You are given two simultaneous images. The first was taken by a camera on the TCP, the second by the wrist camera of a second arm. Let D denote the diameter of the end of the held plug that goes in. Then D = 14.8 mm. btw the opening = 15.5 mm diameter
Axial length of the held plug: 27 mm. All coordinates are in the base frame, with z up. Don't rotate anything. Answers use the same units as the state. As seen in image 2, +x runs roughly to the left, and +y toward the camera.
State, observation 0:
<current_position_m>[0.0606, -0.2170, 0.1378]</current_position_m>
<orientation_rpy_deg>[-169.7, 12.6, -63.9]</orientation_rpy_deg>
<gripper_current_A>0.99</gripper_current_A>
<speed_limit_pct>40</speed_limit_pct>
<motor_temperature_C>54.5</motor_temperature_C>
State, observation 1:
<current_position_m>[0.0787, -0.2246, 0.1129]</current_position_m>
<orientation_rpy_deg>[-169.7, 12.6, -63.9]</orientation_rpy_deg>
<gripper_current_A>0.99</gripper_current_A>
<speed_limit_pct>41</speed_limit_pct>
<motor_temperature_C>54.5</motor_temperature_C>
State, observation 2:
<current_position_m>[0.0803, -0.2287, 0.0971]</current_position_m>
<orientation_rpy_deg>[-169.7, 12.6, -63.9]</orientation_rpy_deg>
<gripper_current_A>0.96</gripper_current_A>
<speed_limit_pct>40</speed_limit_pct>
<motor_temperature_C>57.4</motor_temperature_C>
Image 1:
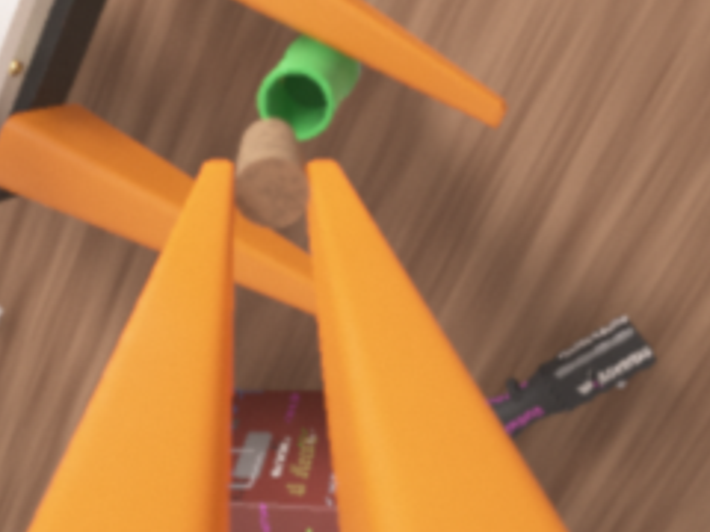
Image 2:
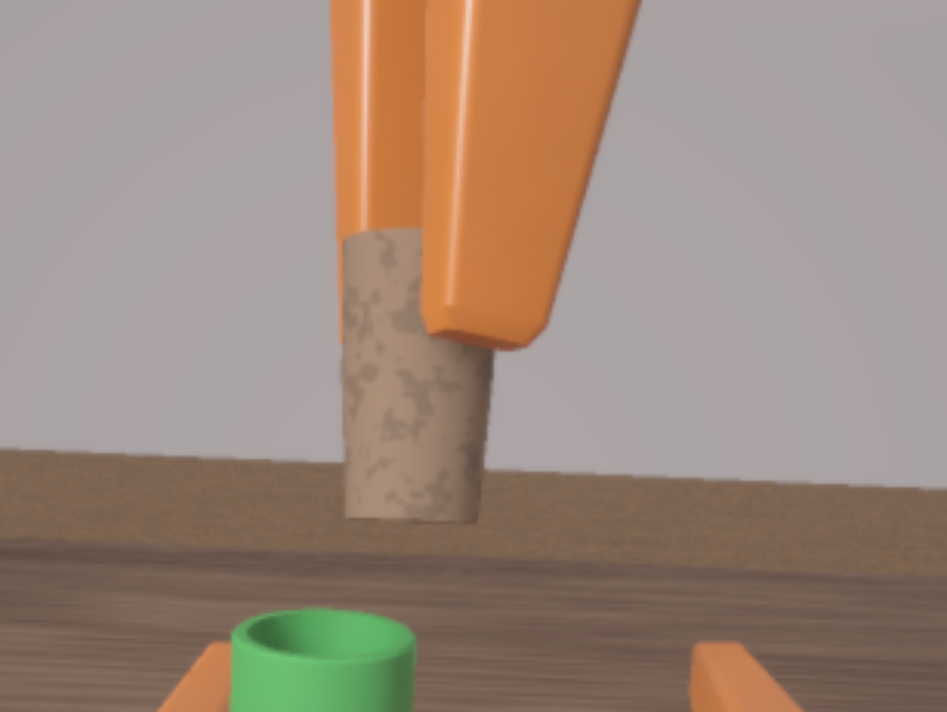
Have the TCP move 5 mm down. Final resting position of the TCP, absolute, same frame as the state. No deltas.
[0.0803, -0.2287, 0.0921]
